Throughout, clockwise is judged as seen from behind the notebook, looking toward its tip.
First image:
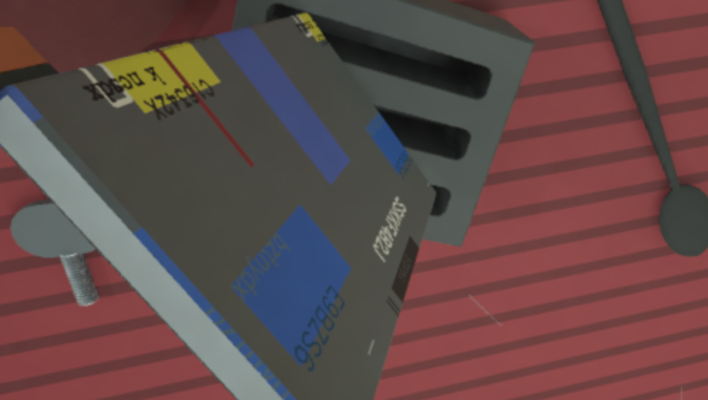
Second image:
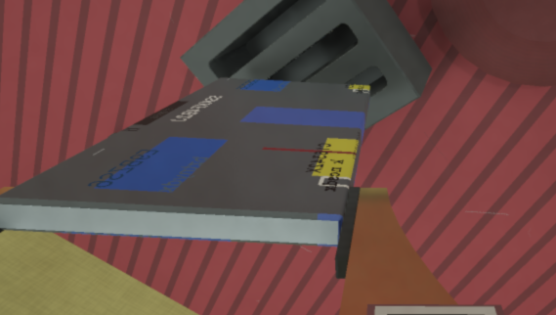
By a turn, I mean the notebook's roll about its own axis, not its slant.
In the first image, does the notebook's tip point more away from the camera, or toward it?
away
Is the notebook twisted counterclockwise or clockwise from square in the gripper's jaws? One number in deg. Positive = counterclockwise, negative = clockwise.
-3
